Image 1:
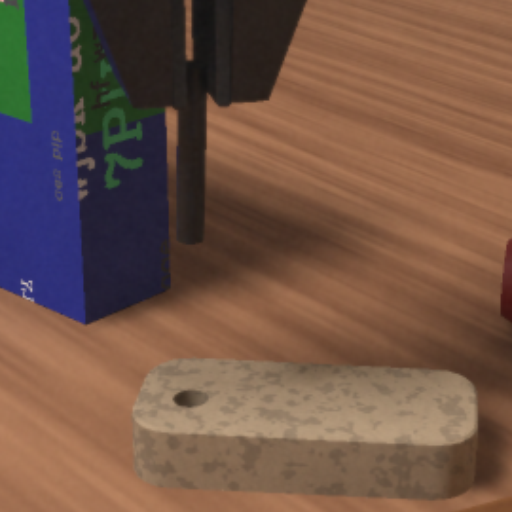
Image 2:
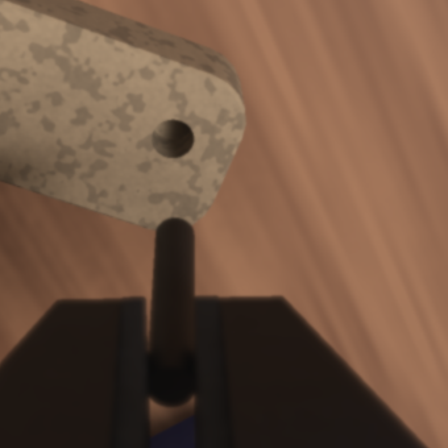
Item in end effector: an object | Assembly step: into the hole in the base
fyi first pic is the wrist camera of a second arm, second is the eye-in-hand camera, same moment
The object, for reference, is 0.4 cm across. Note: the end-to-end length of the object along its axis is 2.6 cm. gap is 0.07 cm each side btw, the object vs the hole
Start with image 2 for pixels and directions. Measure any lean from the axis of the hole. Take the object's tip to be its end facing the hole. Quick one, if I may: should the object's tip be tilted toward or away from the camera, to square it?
Toward
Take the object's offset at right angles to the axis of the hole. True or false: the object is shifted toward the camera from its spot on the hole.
True
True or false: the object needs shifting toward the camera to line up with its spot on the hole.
False
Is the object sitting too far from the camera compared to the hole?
No
